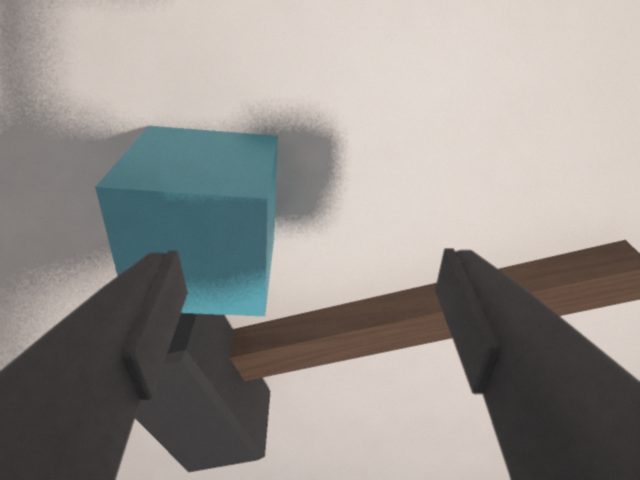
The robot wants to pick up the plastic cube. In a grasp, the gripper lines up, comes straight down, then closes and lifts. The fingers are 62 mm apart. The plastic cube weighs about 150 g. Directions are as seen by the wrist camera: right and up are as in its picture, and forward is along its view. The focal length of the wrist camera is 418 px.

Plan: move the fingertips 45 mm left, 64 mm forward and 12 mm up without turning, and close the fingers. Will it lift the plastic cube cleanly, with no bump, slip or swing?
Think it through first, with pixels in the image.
Open fingertips: [122, 228] and [278, 227]
Their height above the table: 35 mm
Way in: clear.
The fingers overlap it by 20 mm from their tips.
Width at the pads: 55 mm
Once gripped, the pads press on it about 5° from head-on.
Weight: about 150 g
Center of mass: [205, 218], 1 mm horizontally from the middle of where it's gripped
The pads can hold that.
Answer: Yes.
